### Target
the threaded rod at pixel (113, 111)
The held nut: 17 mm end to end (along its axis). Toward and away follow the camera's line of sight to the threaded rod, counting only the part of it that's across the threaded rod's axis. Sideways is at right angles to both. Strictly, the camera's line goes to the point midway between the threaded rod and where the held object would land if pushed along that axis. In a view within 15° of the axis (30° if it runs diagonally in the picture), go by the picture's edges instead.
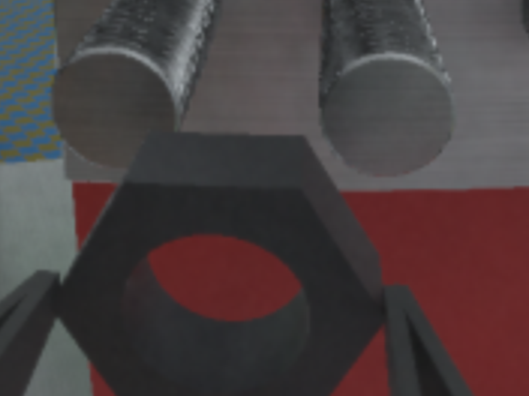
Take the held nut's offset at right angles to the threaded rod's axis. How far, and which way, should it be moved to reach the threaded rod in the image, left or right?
20.6 mm left
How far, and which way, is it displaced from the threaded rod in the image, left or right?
20.6 mm right
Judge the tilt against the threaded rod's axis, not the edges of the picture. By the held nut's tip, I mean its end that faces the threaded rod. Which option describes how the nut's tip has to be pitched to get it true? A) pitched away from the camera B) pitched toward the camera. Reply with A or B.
B
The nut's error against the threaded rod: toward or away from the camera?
Away
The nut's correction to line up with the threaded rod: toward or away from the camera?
Toward
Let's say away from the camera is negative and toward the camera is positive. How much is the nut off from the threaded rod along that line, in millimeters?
-3.1 mm
